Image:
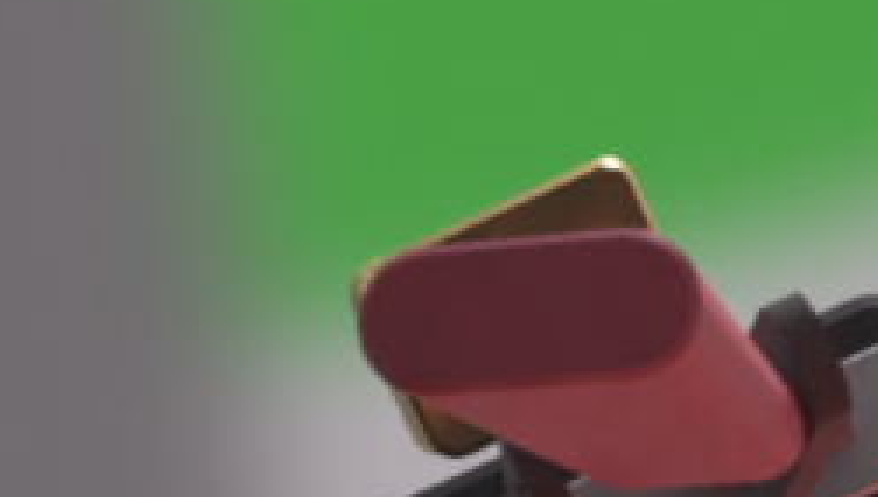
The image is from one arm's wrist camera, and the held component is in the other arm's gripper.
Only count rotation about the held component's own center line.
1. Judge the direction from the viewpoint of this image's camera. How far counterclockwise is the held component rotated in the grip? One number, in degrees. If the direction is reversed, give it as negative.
-22
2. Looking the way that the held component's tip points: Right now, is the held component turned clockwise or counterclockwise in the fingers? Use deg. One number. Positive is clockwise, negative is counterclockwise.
-22
